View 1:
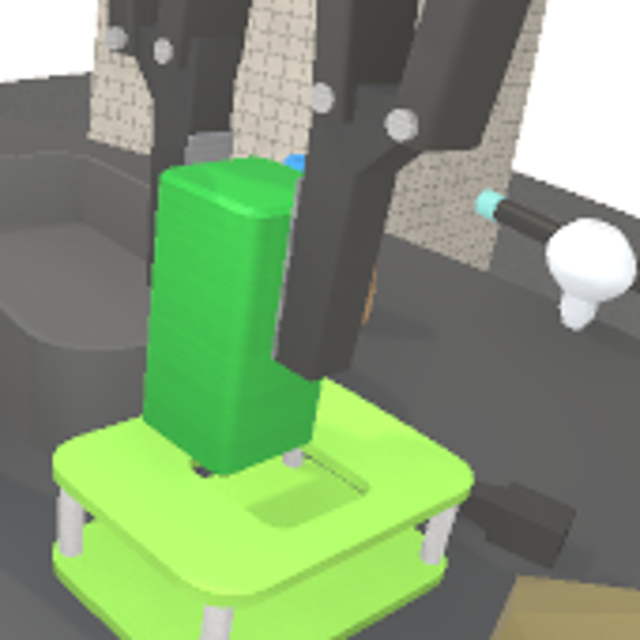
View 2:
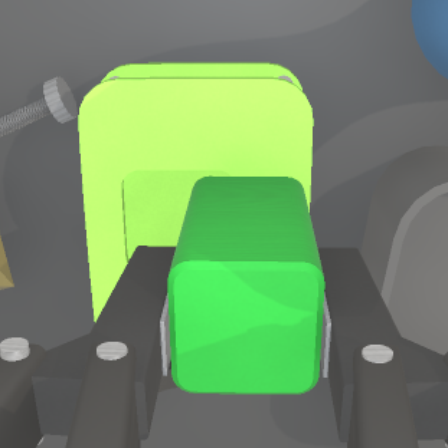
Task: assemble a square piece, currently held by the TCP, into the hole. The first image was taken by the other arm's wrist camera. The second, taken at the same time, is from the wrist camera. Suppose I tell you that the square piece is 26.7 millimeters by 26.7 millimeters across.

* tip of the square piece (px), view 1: [227, 431]
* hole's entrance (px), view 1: [280, 475]
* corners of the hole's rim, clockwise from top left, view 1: [180, 461], [282, 425], [380, 489], [278, 534]
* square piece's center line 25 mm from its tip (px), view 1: [241, 320]
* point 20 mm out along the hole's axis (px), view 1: [296, 383]
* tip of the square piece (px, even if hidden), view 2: [248, 227]
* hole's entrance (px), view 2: [179, 223]
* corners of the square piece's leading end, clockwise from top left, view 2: [197, 179], [299, 180], [296, 274], [198, 273]
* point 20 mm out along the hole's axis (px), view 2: [172, 257]
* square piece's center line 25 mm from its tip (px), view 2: [247, 269]
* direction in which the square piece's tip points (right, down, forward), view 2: [0.02, -0.33, 0.94]
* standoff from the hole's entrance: 1 mm
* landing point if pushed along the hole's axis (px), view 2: [247, 226]
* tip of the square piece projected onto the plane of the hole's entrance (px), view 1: [226, 435]

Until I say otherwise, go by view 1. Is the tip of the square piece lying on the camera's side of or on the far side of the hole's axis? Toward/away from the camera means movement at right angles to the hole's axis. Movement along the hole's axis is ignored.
far side

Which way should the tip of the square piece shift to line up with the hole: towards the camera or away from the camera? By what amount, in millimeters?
12 mm towards

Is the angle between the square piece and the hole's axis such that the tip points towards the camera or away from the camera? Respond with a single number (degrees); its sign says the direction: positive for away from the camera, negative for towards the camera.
2

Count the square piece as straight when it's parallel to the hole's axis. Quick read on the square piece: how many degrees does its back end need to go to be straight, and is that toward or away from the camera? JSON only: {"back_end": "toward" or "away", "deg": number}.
{"back_end": "away", "deg": 2}
